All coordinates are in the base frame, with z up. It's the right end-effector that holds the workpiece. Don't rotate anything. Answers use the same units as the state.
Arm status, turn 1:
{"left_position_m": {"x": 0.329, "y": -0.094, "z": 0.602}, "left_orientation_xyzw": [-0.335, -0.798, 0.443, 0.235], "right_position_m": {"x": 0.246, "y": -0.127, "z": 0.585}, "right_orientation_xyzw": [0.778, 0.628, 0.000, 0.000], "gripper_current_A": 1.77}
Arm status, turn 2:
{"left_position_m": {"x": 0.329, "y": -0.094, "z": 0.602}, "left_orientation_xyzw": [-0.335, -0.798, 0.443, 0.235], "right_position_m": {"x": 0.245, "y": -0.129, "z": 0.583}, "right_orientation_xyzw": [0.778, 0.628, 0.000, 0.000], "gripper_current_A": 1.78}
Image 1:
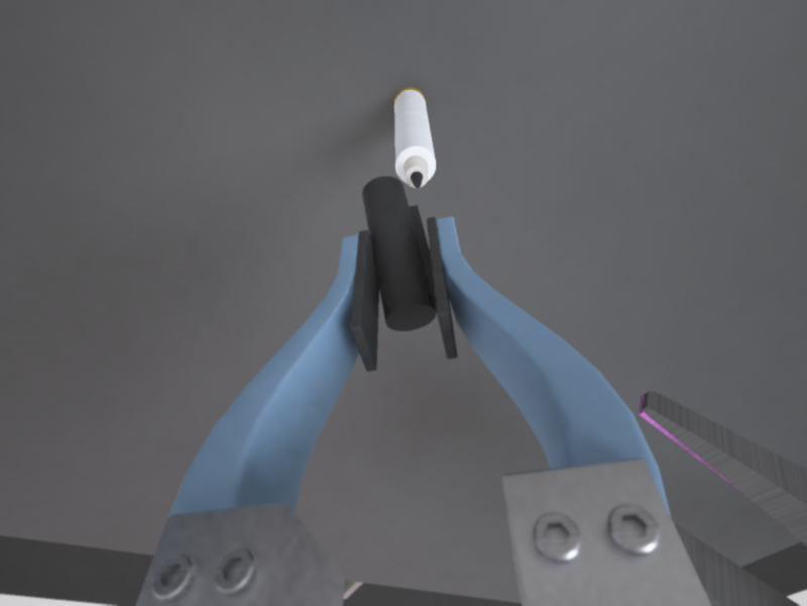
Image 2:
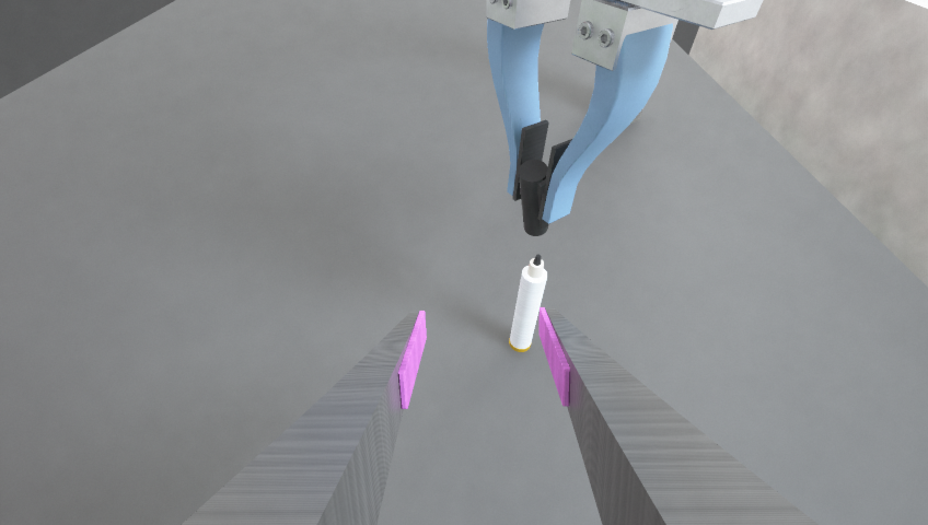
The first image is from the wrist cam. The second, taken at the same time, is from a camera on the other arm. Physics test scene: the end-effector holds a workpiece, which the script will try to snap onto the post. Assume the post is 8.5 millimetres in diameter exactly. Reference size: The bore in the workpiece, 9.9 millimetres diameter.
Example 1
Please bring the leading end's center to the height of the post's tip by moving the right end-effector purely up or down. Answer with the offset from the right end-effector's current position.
{"x": 0.000, "y": 0.000, "z": -0.011}
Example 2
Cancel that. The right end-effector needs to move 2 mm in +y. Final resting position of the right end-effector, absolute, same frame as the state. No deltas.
{"x": 0.245, "y": -0.127, "z": 0.583}
